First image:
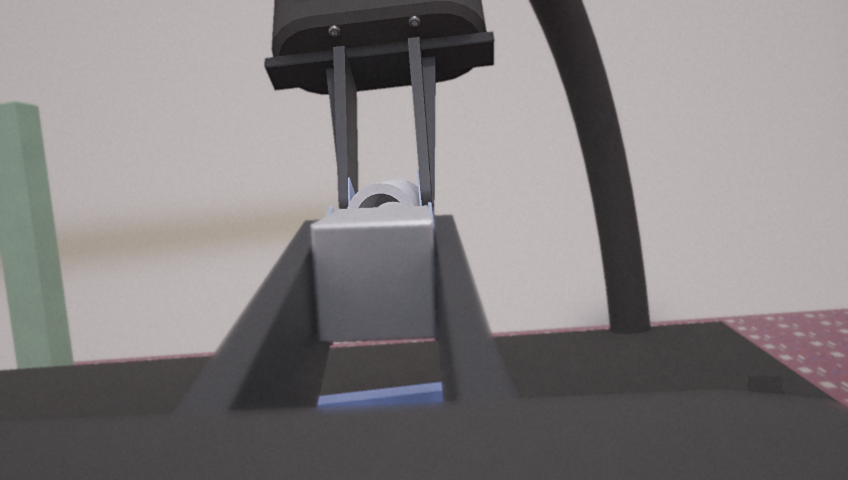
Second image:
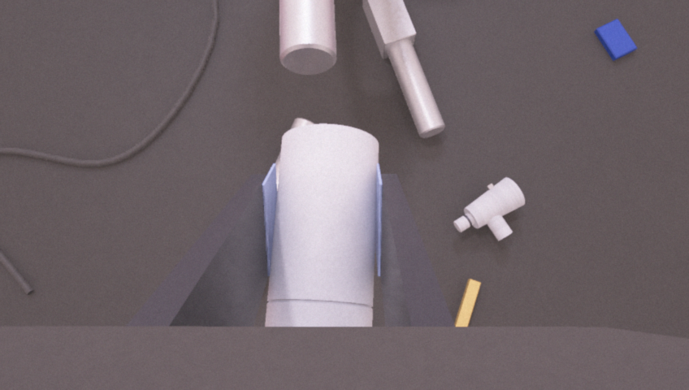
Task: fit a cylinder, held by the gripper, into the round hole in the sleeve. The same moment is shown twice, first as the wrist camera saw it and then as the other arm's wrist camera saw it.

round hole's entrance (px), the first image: [381, 218]
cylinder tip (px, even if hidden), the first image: [393, 226]
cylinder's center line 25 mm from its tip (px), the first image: [390, 235]
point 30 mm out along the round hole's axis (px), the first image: [366, 227]
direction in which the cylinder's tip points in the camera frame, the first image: [-0.02, -0.12, 0.99]
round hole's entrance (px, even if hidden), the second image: [330, 143]
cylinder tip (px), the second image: [308, 61]
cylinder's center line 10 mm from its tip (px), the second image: [307, 30]
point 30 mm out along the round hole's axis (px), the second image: [336, 42]
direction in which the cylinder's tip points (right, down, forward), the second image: [0.05, 0.96, -0.28]
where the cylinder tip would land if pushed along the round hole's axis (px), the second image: [302, 143]
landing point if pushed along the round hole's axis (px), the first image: [402, 219]

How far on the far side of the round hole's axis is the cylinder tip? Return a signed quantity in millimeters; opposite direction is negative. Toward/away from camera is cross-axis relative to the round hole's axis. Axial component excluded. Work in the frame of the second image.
2

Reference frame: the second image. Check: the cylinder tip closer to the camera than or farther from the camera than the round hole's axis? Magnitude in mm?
2 mm farther

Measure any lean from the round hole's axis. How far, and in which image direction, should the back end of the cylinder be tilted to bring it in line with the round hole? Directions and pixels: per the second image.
6° to the right

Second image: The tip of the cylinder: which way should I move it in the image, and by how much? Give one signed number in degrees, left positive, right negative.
6°

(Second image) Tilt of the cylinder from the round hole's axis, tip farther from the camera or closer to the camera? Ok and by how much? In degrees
1 deg closer

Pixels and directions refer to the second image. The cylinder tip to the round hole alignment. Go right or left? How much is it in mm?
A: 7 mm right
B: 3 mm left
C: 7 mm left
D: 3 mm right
A

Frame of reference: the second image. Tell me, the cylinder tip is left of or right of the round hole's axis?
left
